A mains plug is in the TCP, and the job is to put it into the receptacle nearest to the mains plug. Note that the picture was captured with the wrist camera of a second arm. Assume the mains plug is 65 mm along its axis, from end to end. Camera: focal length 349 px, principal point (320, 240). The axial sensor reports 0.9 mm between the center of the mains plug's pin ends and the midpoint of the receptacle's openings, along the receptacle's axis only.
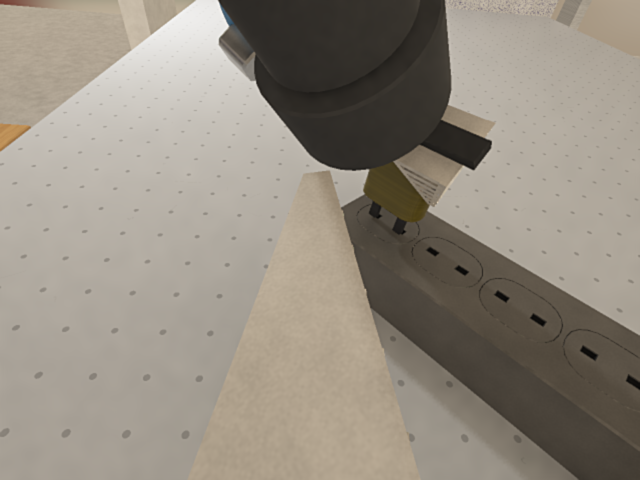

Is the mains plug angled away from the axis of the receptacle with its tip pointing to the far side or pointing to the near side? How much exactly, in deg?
Near side, 5 deg

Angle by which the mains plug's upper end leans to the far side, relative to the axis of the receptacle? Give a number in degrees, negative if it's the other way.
5

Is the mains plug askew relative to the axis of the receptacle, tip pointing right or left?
Left

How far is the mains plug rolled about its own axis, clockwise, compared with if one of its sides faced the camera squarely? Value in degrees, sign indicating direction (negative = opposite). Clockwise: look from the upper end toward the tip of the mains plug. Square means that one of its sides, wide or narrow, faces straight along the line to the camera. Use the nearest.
25

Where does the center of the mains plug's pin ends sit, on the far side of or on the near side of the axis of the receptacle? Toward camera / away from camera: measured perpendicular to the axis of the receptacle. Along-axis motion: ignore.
Near side

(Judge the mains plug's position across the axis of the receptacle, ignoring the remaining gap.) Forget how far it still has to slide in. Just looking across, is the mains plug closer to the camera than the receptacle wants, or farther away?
closer
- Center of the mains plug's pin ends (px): (384, 223)
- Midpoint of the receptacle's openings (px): (387, 222)
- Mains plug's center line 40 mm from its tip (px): (403, 175)
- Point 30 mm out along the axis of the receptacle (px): (397, 188)
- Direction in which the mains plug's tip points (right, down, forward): [-0.18, 0.75, 0.64]
